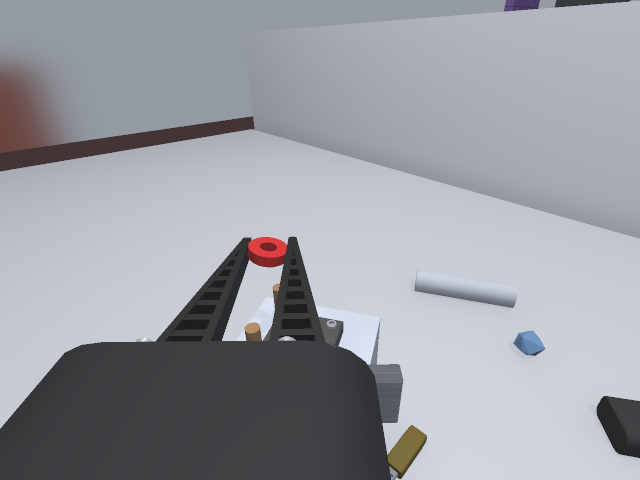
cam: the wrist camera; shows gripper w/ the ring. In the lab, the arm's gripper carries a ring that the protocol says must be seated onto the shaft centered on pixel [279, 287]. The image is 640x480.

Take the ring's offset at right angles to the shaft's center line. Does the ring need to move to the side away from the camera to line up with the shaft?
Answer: No
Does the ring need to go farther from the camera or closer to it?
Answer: Closer to the camera, by 10 mm.
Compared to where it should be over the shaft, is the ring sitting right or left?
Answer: left
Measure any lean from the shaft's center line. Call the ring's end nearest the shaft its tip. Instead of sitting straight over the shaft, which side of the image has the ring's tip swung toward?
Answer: Left
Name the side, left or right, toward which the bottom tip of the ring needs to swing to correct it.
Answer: right
